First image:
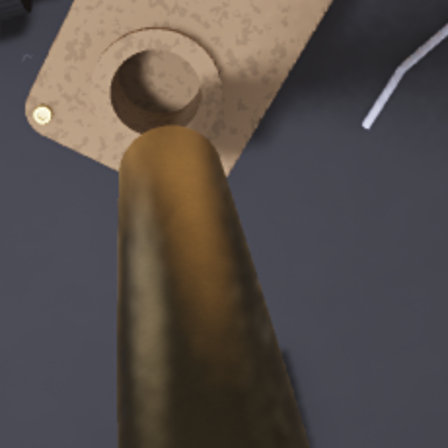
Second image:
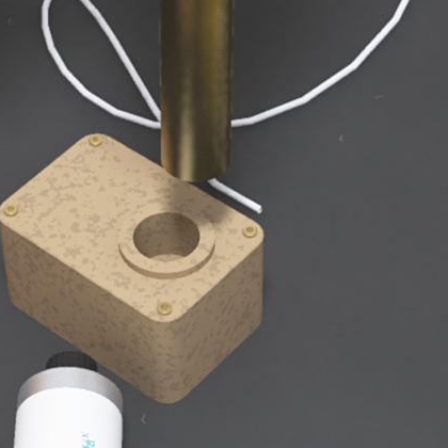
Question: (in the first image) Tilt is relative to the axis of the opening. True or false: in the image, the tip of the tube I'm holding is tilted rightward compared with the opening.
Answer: False
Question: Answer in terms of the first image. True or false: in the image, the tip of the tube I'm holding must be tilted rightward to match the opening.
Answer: True
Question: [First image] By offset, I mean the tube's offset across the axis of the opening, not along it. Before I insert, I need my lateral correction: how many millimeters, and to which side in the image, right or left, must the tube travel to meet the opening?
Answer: 6.7 mm, left
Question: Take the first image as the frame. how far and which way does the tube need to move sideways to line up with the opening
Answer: 6.7 mm left
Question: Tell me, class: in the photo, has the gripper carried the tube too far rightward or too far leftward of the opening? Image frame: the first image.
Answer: It has carried it too far rightward.
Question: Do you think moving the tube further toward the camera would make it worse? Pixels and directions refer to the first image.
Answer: No
